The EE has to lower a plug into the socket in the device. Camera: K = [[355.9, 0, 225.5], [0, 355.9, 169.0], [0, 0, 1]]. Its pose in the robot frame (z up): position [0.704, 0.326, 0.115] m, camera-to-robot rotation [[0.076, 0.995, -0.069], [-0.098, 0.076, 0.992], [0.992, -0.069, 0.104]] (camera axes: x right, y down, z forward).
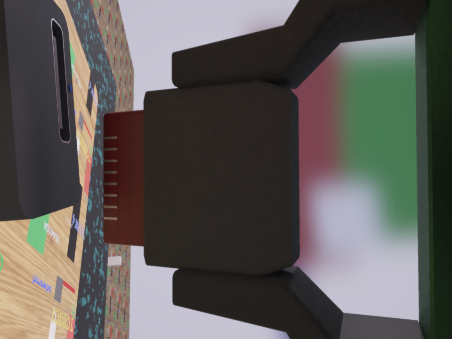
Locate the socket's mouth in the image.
x=61, y=82
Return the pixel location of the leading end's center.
x=112, y=177
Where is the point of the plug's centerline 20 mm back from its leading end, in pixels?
x=189, y=177
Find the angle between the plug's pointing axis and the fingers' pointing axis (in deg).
0
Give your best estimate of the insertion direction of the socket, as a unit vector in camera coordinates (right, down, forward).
[-0.99, 0.07, -0.10]
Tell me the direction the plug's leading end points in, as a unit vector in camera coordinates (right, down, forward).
[-0.93, 0.01, 0.36]
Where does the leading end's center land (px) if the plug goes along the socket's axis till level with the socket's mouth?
x=51, y=182
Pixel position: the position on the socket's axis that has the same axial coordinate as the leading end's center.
x=114, y=80
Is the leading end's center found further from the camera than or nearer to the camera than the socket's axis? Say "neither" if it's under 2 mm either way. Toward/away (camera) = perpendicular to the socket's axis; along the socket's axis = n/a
nearer
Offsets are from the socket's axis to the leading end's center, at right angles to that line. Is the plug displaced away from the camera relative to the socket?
No
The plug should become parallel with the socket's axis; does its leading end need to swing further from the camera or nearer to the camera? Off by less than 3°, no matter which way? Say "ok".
nearer
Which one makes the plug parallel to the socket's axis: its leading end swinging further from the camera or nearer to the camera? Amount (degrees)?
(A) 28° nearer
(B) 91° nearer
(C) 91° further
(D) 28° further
A
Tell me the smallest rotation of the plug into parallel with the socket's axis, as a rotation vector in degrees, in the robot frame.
[-27, -5, 0]
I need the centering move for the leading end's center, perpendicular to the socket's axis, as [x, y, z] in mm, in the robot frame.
[-26.4, 9.4, 0.0]
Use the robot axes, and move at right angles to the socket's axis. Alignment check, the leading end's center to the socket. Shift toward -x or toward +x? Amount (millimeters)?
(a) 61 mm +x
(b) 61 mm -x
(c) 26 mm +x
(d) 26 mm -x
d
